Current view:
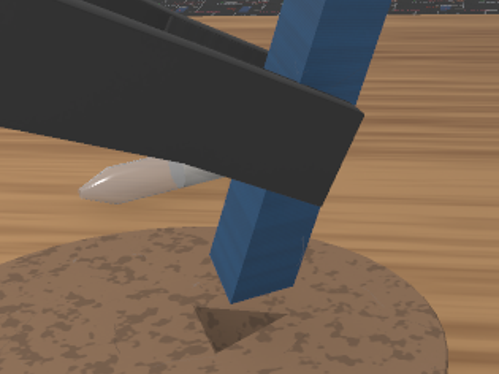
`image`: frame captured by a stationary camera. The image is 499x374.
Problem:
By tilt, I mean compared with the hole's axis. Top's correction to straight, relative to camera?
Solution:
4° away from the camera.
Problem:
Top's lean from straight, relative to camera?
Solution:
4° toward the camera.
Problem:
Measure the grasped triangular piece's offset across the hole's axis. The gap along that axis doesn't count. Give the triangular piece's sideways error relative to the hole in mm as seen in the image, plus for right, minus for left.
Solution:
+3 mm
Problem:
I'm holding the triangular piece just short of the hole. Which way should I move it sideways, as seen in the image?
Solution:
Left.
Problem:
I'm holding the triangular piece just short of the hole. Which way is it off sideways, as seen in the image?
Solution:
Right.
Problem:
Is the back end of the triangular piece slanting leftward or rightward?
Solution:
It slants rightward.
